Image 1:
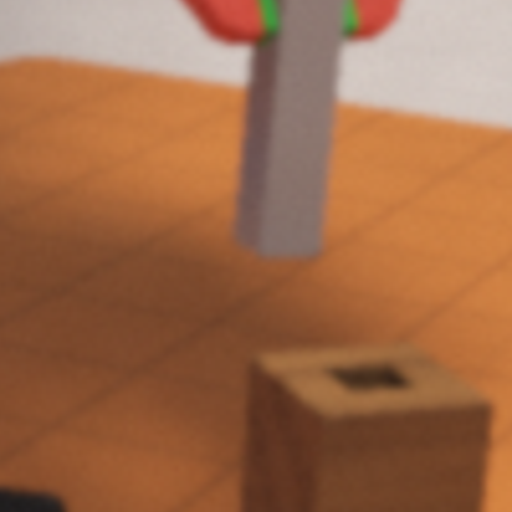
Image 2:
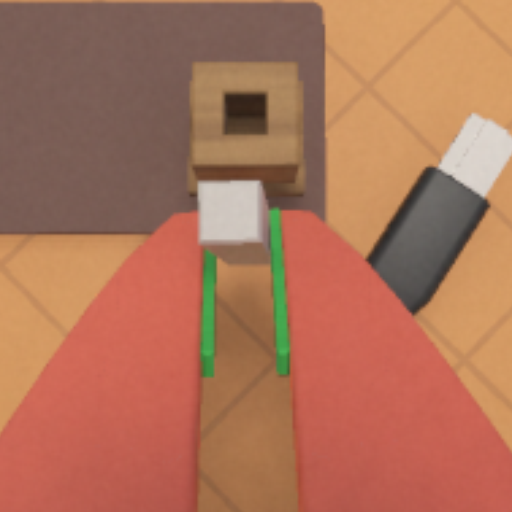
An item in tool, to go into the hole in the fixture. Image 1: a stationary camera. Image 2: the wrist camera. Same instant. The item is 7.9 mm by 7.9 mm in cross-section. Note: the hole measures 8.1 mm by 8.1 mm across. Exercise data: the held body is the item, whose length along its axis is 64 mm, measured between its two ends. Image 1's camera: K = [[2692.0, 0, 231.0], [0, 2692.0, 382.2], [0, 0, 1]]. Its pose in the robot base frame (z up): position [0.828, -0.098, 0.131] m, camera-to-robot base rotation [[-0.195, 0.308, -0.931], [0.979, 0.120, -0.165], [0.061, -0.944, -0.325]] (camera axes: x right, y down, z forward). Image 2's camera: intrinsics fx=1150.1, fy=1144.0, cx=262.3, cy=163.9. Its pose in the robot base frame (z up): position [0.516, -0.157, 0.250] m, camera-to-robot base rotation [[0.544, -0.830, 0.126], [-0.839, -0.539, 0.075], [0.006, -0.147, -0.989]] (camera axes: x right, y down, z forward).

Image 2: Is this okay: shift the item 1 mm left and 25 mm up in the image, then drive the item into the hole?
Not yet. Swing the item's back end 2 degrees right, pivoting on its tip. Then make that move, and guide it straight in.
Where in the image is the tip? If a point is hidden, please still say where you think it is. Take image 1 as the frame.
[276, 250]
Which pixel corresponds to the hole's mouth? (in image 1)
[370, 376]
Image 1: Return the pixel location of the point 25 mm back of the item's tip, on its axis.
[296, 38]
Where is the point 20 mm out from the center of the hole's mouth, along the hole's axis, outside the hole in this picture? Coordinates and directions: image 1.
[385, 200]
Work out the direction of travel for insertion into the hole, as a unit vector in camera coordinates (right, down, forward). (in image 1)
[-0.06, 0.94, 0.33]
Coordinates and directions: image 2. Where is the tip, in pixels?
[251, 243]
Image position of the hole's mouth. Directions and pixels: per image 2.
[245, 113]
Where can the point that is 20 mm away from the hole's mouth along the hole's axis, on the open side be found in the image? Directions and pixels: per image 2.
[244, 91]
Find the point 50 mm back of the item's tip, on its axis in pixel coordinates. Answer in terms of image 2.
[235, 221]
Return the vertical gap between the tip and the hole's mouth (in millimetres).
7 mm
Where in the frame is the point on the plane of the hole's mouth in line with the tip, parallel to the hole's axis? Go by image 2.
[251, 246]
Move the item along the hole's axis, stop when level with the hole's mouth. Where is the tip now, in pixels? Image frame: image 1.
[272, 307]
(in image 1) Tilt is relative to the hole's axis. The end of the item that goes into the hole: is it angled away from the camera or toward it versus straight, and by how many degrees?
Toward the camera, 2°
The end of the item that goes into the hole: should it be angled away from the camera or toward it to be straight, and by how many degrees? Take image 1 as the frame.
Away from the camera, 2°
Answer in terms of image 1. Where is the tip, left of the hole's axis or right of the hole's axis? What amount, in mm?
Left, 12 mm
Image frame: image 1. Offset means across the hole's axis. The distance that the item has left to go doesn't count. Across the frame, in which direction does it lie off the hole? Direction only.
left
